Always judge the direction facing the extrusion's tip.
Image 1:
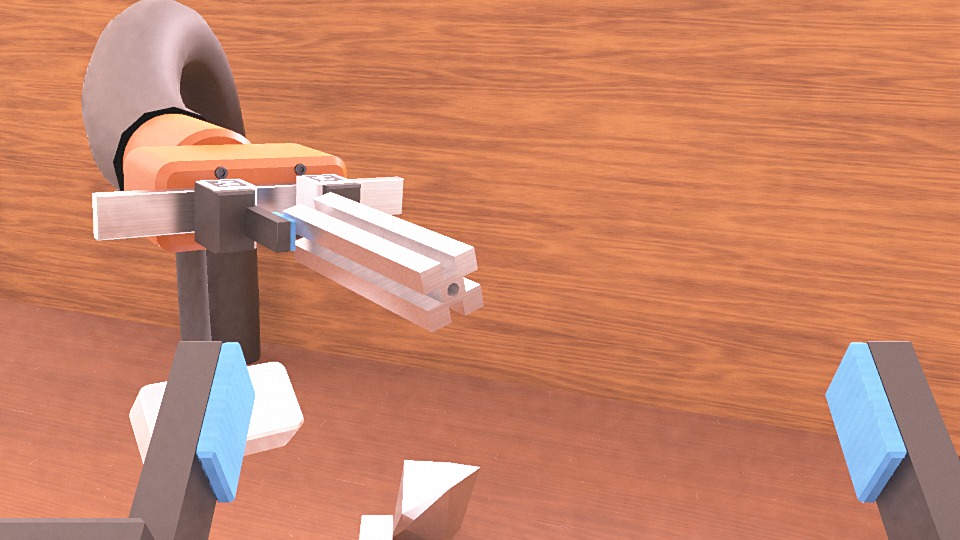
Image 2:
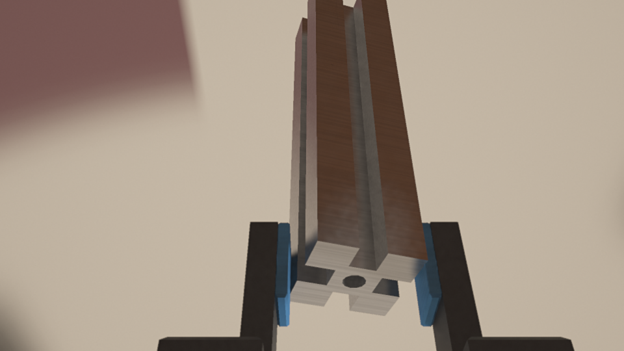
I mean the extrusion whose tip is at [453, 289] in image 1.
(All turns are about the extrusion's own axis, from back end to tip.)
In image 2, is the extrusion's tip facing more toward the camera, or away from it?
away
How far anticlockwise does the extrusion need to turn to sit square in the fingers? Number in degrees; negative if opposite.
-17
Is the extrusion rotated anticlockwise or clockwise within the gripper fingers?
anticlockwise
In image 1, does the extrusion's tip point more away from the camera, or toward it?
toward
